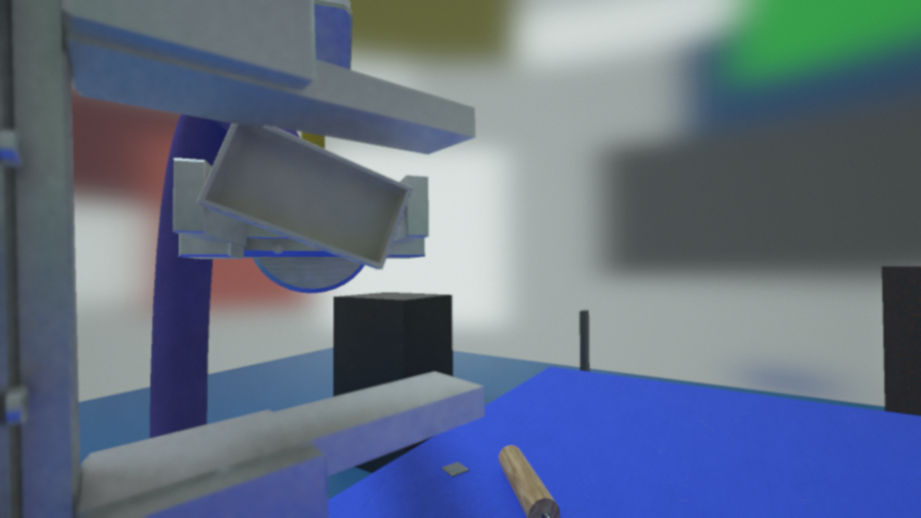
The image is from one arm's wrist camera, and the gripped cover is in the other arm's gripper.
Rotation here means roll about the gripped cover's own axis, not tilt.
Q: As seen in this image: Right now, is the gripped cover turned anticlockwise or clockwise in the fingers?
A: clockwise
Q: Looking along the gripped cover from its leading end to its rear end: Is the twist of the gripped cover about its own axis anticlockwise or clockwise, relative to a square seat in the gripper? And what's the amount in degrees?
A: clockwise, 20.5 deg
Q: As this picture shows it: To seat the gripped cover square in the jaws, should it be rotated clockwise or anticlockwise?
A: anticlockwise
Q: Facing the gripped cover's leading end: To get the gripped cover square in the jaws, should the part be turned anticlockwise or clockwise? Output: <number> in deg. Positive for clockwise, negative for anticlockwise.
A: -20.5
